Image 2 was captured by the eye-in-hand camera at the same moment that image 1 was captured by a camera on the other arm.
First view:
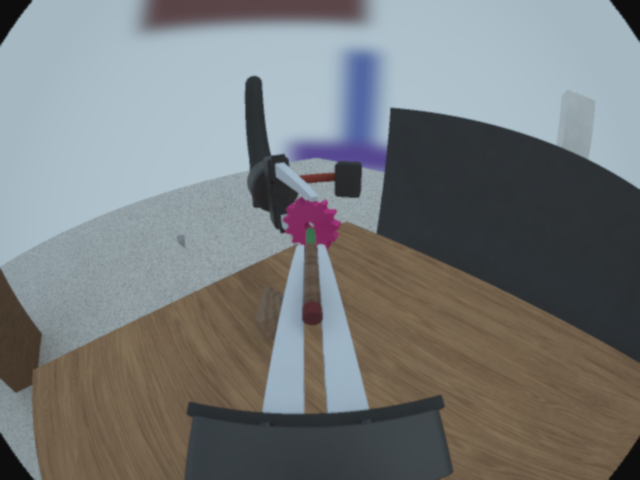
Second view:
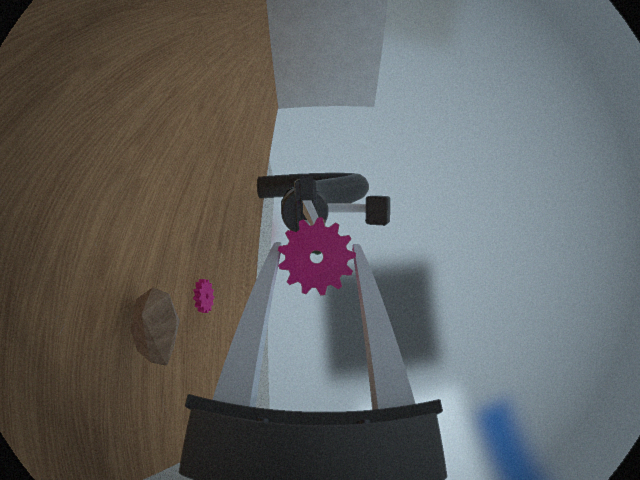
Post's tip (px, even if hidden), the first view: (310, 231)
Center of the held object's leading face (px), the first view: (309, 226)
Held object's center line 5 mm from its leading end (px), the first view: (311, 224)
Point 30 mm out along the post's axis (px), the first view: (310, 217)
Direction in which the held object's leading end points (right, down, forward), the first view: [-0.32, 0.46, -0.83]
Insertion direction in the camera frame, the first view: [0.05, 0.44, -0.90]
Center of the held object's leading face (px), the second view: (316, 256)
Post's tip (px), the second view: (317, 250)
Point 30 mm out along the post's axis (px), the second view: (315, 268)
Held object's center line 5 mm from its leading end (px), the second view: (316, 256)
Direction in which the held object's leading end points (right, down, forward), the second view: [-0.02, 0.09, 1.00]
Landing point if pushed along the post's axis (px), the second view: (317, 252)
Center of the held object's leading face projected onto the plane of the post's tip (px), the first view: (309, 231)
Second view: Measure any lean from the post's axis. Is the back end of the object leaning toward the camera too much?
Yes
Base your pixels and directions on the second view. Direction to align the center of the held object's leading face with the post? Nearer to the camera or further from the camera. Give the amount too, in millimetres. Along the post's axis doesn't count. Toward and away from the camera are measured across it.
Nearer, 1.0 mm
